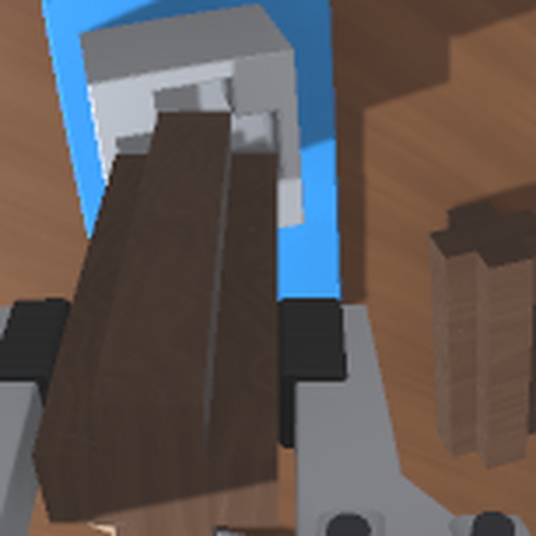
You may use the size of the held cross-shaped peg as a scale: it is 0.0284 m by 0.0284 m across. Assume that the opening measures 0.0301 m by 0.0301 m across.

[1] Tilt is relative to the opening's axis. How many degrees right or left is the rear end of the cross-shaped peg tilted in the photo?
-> 14° left.
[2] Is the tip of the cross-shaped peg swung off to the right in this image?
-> Yes.
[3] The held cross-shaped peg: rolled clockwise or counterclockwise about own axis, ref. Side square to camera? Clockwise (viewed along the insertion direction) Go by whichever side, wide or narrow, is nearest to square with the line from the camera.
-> Counterclockwise
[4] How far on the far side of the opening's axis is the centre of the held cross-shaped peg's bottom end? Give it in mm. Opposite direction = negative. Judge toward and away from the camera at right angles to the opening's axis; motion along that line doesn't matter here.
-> -3
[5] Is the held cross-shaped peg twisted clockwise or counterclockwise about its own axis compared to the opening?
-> Clockwise
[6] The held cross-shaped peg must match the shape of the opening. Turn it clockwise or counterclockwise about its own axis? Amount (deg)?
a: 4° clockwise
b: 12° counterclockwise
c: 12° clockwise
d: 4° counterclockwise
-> d
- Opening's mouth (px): [202, 158]
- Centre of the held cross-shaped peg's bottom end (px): [198, 183]
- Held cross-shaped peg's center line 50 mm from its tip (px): [172, 372]
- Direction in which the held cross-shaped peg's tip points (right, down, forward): [0.00, -0.67, 0.75]
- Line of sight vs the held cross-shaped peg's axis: 30°
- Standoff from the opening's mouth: 14 mm
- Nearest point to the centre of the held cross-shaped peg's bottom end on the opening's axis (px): [216, 192]
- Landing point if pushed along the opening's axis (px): [186, 149]
